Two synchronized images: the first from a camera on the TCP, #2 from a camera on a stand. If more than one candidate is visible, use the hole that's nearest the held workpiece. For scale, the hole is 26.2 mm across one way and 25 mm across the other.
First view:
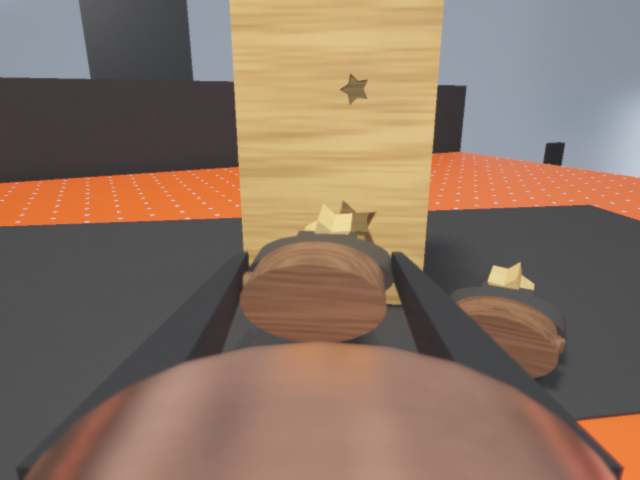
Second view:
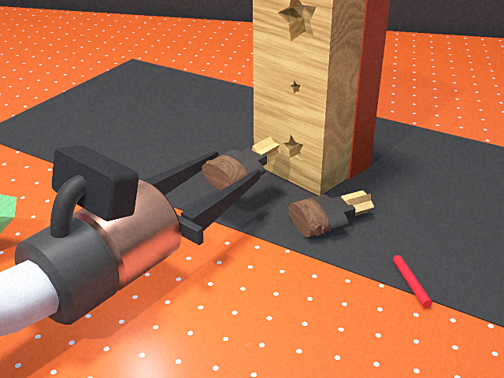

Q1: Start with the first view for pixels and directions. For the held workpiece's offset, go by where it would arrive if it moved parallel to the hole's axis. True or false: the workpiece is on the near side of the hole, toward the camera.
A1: True
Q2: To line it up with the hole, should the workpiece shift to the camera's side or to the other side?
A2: the other side
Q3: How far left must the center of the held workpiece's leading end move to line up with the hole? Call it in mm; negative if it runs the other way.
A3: -9.3
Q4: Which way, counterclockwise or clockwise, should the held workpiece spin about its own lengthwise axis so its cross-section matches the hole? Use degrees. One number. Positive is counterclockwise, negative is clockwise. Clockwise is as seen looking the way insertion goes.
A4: 0
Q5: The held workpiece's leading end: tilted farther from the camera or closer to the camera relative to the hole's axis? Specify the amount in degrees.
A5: 2° closer
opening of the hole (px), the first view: (351, 228)
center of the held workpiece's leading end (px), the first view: (331, 226)
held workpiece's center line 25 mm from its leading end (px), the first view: (326, 247)
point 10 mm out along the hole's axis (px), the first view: (351, 234)
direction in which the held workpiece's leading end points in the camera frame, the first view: [0.10, -0.34, 0.94]
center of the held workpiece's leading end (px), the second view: (273, 146)
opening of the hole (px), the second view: (293, 148)
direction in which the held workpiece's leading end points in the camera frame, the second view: [0.71, -0.42, 0.57]
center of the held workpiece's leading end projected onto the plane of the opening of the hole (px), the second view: (287, 139)
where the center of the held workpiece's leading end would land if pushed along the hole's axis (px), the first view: (333, 215)
